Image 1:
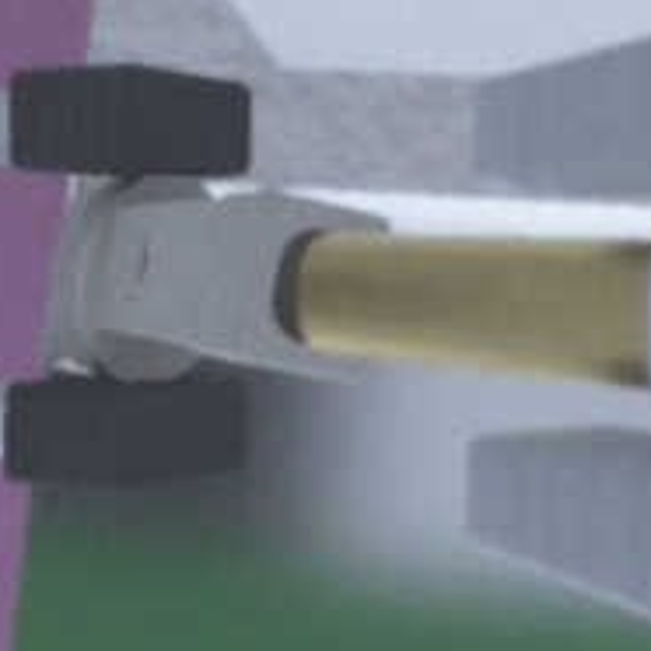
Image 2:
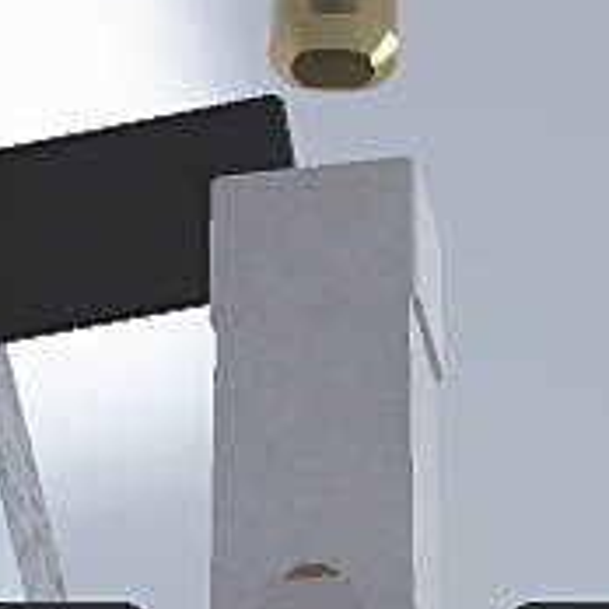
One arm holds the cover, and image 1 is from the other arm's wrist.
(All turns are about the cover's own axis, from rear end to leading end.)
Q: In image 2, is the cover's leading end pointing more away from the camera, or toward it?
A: Away
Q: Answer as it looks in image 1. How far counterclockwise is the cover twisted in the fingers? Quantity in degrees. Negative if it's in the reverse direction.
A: -11
